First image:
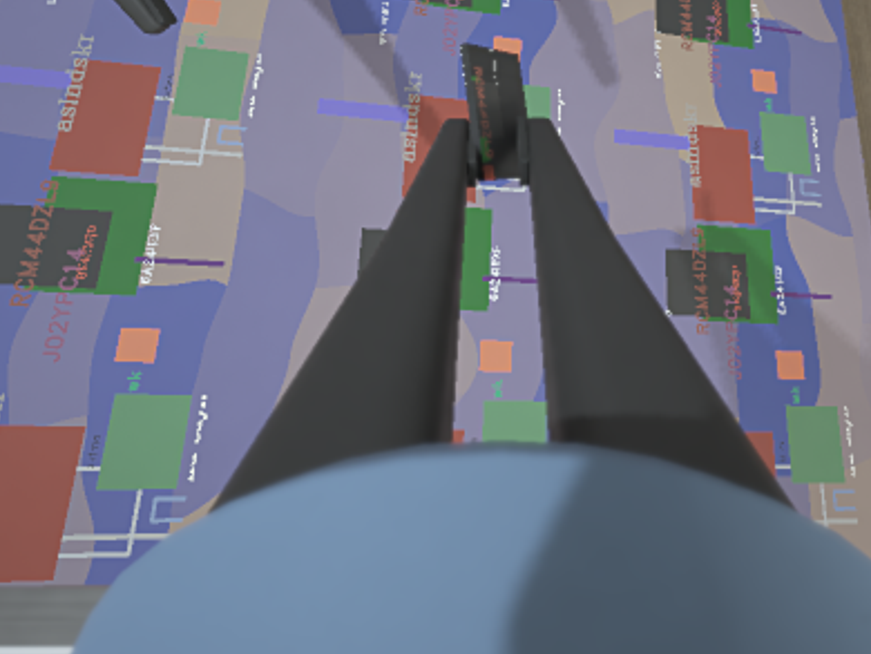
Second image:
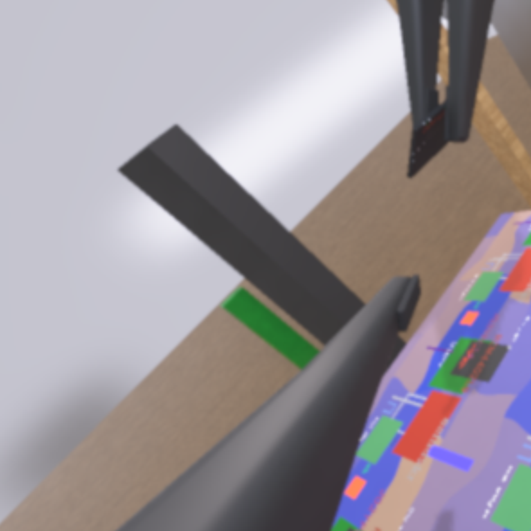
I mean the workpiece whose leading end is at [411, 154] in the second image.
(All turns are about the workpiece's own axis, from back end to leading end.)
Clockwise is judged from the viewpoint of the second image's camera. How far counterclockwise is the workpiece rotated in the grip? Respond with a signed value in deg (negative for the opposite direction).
-32
